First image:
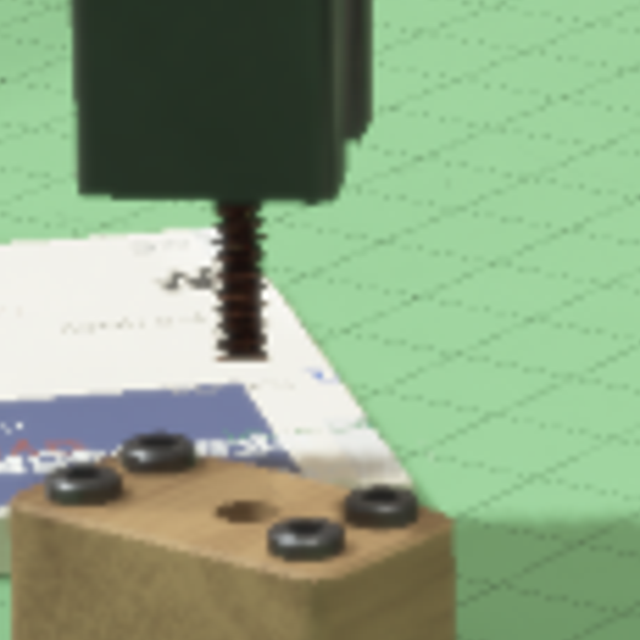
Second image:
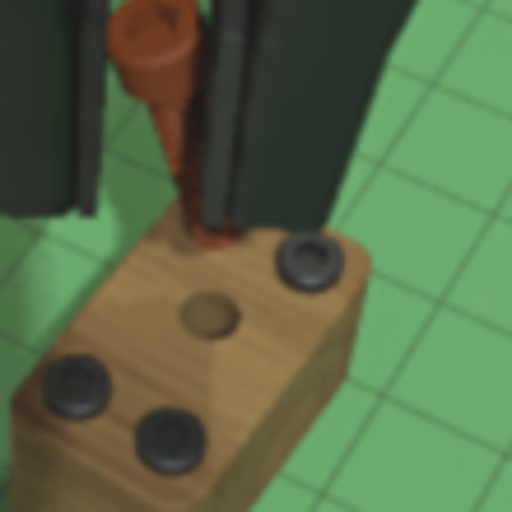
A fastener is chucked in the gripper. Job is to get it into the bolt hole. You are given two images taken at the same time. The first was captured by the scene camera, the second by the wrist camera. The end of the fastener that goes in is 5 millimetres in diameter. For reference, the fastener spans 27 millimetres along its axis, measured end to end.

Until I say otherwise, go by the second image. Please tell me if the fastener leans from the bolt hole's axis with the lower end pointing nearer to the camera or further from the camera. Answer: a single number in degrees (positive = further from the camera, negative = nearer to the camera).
3

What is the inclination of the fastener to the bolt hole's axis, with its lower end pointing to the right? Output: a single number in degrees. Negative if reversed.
15

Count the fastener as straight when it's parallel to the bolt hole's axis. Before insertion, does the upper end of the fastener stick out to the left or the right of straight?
left

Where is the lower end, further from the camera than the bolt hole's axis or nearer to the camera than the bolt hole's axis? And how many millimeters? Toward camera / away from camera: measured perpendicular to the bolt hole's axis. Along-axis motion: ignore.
0.3 mm nearer
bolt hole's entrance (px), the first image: (247, 512)
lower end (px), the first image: (241, 360)
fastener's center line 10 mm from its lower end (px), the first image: (239, 241)
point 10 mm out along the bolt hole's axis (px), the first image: (245, 399)
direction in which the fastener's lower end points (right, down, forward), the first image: [0.01, 1.00, 0.05]
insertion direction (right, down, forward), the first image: [-0.03, 0.95, 0.30]
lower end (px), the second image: (219, 229)
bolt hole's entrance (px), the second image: (210, 315)
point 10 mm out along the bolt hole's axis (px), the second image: (217, 249)
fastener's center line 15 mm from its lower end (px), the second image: (184, 121)
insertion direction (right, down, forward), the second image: [0.03, 0.55, 0.83]
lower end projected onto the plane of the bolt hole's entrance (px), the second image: (209, 318)
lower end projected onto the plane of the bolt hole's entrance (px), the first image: (243, 511)

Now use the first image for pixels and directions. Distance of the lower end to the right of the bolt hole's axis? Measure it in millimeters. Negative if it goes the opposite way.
-0.3
